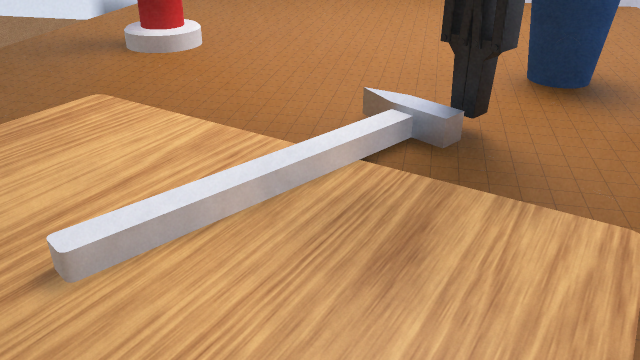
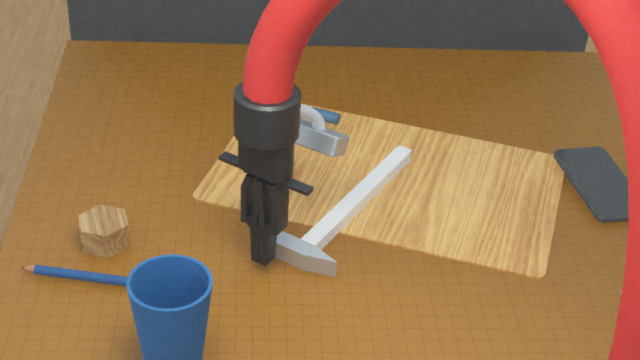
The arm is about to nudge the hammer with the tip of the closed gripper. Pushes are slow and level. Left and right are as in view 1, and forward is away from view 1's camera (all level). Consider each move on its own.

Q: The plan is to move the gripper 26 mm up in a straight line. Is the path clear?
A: Yes

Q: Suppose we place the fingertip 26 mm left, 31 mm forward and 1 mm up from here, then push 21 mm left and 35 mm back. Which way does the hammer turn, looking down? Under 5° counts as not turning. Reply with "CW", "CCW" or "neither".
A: neither

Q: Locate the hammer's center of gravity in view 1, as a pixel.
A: [395, 124]

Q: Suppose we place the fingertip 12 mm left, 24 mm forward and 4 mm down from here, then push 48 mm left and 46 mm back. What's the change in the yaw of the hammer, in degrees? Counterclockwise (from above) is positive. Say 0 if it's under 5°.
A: 0

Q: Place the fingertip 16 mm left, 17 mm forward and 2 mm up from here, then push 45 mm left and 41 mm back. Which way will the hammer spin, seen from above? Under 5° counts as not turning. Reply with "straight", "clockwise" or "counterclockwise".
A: straight

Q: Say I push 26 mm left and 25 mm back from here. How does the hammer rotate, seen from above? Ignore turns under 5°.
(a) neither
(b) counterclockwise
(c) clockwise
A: c

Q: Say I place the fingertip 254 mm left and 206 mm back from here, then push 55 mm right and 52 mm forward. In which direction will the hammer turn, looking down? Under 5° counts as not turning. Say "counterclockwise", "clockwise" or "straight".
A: straight

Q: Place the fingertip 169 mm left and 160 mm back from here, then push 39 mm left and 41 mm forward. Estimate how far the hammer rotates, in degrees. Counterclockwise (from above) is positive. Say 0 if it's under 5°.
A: -15

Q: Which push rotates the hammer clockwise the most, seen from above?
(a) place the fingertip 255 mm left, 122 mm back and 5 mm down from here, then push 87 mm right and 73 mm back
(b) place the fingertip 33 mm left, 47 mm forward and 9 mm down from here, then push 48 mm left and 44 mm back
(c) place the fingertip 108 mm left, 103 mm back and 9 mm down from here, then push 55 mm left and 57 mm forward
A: (c)

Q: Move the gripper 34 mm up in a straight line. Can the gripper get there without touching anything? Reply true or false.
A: true

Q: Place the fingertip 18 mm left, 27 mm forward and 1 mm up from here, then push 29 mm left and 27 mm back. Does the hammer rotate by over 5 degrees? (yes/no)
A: no

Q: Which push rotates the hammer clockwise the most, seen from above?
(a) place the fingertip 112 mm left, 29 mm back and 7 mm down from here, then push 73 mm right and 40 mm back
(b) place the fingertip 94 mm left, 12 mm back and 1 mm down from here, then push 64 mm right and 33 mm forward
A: (b)
